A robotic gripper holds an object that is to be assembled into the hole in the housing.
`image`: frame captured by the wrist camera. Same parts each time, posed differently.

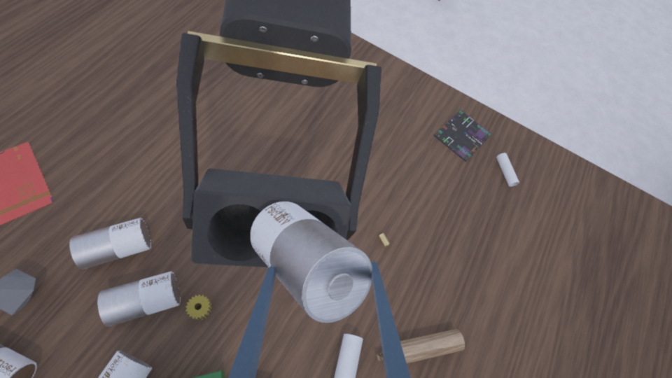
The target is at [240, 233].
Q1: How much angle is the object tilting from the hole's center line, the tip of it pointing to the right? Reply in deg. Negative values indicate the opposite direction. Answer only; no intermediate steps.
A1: -21

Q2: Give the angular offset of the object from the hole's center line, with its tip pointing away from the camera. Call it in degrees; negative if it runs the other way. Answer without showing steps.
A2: +5

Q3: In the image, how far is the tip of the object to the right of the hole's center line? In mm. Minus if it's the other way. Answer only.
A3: +21.0

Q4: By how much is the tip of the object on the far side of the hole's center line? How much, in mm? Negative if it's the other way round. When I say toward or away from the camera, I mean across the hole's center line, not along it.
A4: -5.5
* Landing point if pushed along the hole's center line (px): [280, 226]
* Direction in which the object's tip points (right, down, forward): [-0.51, -0.27, 0.81]

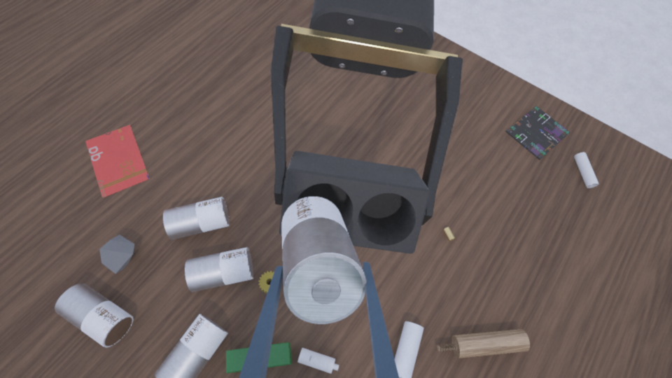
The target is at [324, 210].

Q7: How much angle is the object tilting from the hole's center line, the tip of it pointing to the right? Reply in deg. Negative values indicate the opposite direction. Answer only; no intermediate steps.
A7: -8

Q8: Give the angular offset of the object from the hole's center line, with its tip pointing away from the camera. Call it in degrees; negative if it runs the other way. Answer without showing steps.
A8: +2

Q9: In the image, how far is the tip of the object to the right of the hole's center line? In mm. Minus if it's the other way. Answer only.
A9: -5.9

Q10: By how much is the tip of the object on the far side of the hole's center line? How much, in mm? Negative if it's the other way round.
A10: +1.7
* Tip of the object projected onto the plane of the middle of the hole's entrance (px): [313, 212]
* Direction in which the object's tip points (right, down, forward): [-0.15, -0.34, 0.93]

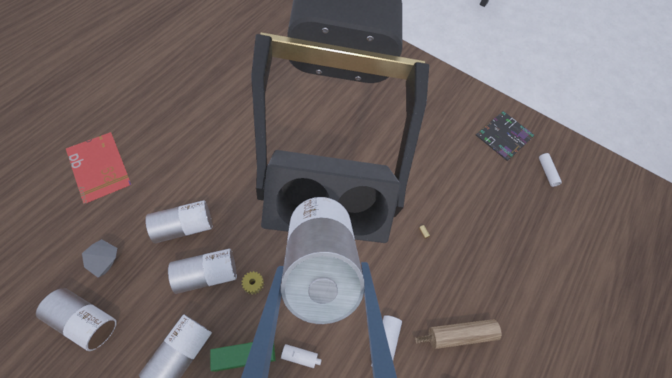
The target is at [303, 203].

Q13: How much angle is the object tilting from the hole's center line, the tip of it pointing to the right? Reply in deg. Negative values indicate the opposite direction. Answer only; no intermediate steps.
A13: 0

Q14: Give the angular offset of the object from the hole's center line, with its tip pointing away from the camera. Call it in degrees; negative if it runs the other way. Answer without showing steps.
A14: 0

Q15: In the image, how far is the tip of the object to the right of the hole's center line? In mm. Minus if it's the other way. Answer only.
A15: +10.2
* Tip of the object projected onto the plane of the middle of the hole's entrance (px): [319, 204]
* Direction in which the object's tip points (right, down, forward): [-0.06, -0.32, 0.94]

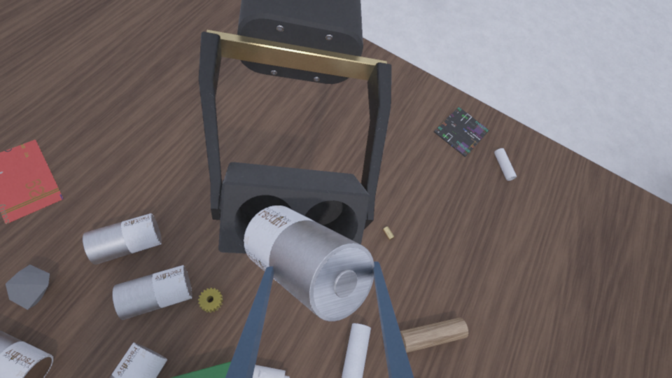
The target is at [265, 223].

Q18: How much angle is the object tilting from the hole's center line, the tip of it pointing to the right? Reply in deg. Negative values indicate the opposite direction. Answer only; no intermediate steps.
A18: -26

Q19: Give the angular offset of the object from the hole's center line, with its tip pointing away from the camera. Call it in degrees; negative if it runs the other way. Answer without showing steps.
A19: +5

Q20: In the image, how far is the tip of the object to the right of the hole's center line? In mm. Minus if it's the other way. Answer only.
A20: +4.1

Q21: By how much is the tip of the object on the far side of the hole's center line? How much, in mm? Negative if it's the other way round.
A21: -0.3
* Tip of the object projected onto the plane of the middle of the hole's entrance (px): [272, 222]
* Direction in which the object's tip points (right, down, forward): [-0.60, -0.21, 0.77]
